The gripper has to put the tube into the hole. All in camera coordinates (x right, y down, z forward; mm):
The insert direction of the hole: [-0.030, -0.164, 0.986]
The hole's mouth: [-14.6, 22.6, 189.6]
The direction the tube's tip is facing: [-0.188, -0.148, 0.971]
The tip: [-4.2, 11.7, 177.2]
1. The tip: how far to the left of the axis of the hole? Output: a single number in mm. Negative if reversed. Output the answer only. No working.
-10.1

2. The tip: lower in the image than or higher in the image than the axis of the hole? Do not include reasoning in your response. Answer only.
higher

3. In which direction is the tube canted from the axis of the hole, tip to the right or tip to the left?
left

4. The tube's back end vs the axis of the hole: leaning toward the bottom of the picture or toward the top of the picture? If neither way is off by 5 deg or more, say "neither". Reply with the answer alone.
neither
